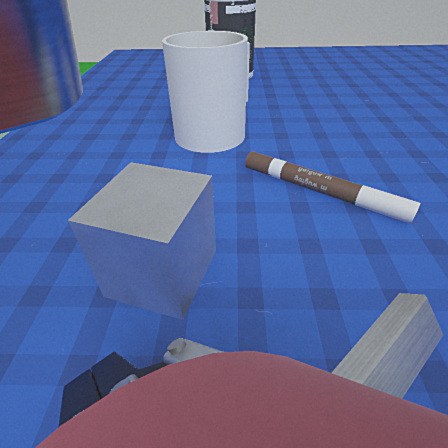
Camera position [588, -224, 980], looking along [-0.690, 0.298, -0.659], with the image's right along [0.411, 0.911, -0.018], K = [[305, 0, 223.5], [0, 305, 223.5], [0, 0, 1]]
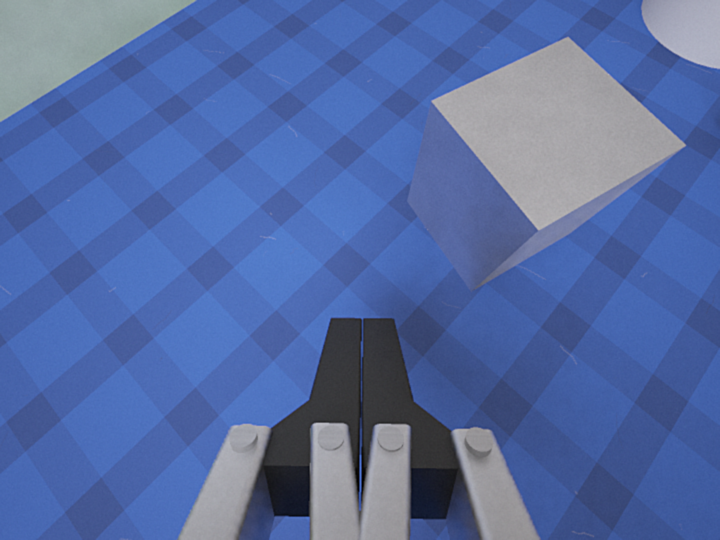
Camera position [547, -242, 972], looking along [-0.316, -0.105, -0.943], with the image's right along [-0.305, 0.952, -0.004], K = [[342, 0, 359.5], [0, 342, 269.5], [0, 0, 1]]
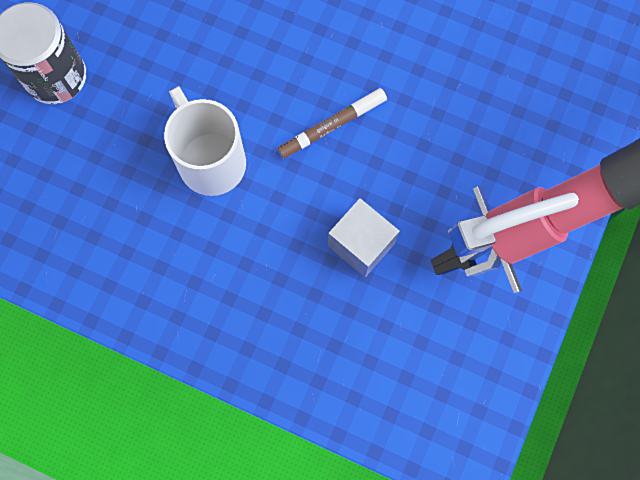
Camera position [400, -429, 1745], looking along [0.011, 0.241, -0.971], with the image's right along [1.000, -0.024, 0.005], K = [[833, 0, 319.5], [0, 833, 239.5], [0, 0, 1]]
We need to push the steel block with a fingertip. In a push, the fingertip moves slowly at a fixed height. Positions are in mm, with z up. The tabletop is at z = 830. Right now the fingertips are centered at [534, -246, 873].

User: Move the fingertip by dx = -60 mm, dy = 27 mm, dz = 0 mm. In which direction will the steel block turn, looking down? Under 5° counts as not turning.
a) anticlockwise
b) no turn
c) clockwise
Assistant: b
